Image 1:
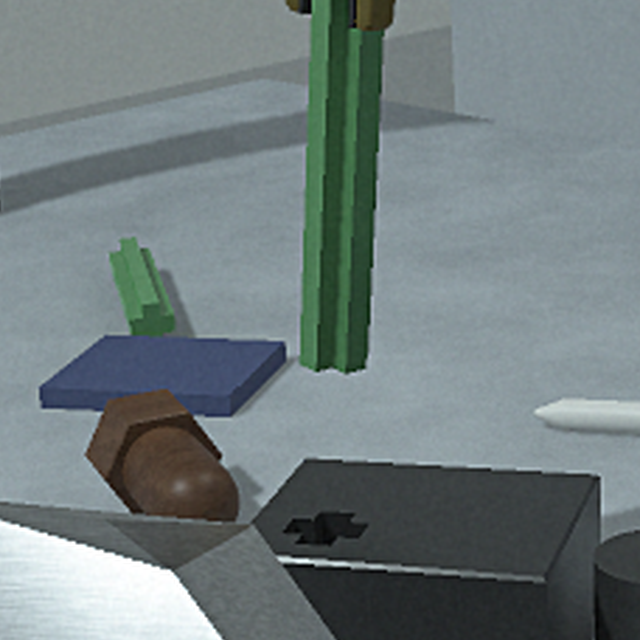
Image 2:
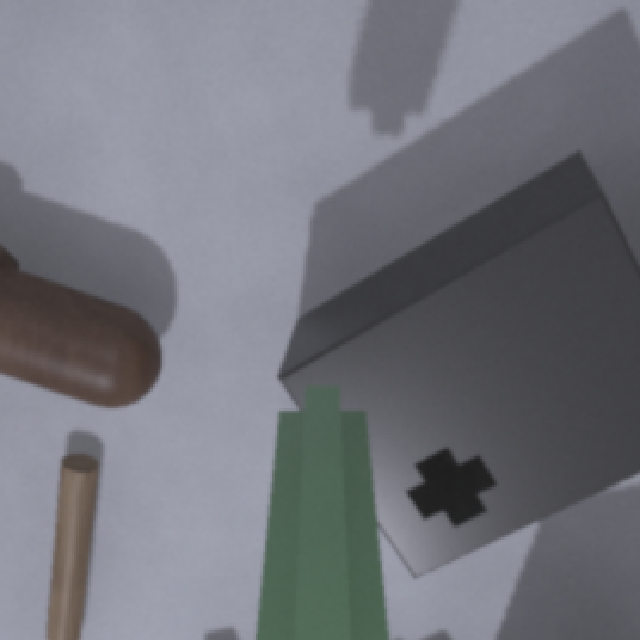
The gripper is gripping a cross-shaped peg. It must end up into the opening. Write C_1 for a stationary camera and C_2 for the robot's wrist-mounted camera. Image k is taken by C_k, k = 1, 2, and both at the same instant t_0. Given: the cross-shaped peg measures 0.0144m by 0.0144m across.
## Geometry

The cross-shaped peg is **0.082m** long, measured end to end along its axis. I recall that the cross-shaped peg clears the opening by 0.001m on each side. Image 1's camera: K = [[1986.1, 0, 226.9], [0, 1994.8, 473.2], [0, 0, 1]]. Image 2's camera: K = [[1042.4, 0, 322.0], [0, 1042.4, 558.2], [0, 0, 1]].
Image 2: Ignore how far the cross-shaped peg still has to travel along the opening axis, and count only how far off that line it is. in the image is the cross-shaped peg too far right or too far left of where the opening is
too far left

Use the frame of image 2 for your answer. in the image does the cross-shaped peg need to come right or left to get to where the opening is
right

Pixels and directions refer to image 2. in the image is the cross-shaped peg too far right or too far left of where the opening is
too far left

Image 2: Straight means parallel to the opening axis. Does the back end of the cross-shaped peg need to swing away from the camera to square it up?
Yes

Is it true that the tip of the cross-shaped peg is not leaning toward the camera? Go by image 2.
Yes

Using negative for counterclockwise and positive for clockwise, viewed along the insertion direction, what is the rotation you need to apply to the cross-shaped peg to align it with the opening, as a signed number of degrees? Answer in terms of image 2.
-32°

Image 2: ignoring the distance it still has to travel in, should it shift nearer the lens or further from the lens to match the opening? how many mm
further from the lens, 22 mm

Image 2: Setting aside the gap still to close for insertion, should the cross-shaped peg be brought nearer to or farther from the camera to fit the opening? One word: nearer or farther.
farther

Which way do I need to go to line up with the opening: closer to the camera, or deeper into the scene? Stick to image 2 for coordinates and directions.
Deeper into the scene.

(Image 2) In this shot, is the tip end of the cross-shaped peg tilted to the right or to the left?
It's tilted to the left.

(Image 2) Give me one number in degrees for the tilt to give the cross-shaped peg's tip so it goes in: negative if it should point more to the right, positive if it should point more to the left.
-5°
